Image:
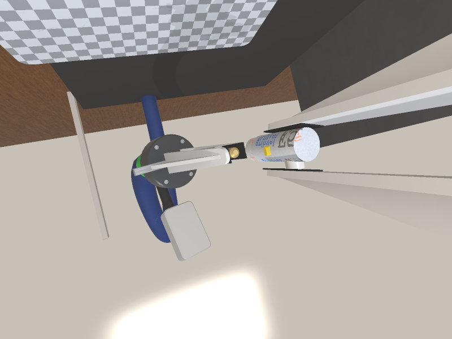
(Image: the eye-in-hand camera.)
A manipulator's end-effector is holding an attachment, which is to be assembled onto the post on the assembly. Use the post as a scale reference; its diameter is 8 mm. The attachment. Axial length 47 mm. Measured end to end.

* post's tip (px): (235, 152)
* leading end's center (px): (254, 149)
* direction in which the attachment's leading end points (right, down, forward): [-0.42, -0.03, 0.91]
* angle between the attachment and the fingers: 1°
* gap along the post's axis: 29.9 mm
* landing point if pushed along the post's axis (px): (234, 151)
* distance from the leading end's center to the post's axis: 1.4 mm
